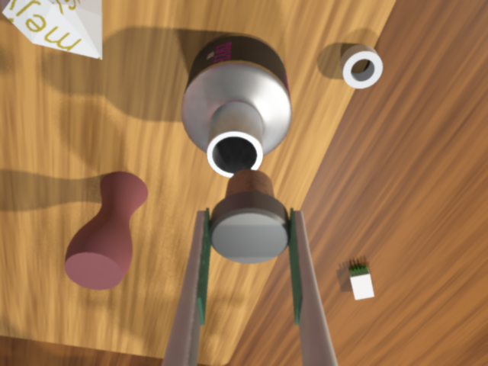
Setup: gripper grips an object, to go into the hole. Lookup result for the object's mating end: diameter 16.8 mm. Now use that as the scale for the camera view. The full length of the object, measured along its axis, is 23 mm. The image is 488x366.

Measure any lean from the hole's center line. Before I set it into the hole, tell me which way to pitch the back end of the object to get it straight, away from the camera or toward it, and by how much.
Toward the camera by 3°

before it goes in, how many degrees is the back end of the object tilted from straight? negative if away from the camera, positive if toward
-3°

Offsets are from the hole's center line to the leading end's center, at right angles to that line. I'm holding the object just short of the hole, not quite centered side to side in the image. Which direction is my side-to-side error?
Rightward.

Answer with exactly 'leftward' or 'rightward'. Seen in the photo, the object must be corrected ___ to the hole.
leftward

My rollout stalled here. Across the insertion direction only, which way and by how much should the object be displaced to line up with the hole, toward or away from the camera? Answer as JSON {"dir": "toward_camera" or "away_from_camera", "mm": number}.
{"dir": "away_from_camera", "mm": 5.6}

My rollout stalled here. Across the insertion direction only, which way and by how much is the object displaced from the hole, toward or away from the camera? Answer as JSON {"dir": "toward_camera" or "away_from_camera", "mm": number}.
{"dir": "toward_camera", "mm": 5.6}

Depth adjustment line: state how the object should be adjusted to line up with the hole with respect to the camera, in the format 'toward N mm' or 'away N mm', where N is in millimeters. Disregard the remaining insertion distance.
away 5.6 mm
